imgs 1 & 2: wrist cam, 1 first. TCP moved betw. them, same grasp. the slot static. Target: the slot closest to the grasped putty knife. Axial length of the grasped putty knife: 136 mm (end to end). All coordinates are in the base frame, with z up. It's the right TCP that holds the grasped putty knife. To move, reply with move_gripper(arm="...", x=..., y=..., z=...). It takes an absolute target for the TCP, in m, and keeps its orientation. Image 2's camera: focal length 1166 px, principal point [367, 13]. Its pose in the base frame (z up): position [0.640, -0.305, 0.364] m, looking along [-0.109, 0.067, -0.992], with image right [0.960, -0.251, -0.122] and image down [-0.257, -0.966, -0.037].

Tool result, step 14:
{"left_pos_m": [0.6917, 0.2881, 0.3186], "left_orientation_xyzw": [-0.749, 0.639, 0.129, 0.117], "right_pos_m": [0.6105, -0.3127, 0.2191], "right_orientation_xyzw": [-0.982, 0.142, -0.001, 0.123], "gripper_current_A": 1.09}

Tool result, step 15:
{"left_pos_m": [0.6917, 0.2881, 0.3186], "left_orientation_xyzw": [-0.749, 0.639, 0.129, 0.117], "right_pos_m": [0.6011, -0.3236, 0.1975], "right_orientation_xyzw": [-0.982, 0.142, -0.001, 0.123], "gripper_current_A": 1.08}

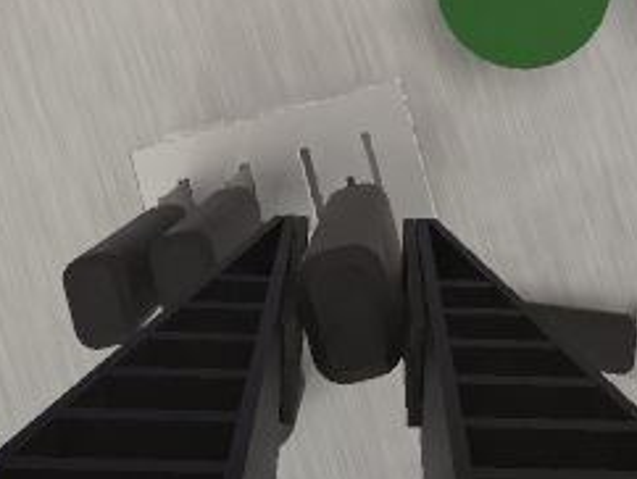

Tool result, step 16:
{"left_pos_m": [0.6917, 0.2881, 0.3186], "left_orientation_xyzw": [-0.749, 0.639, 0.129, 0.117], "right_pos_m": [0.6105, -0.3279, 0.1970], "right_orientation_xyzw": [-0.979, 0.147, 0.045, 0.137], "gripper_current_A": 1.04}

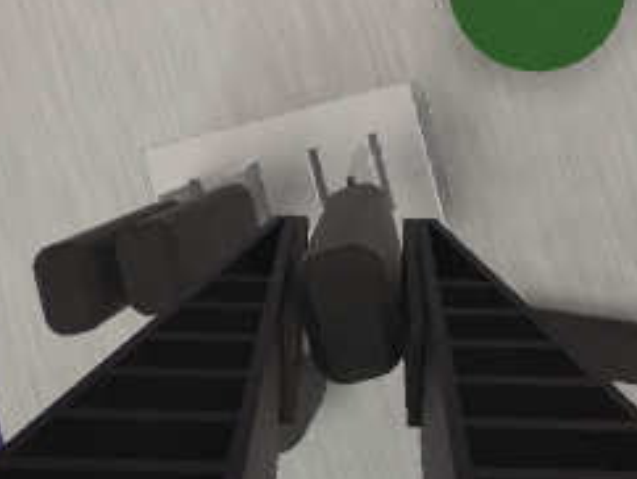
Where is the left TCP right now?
[0.6917, 0.2881, 0.3186]
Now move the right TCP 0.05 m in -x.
move_gripper(arm="right", x=0.5605, y=-0.3279, z=0.1970)
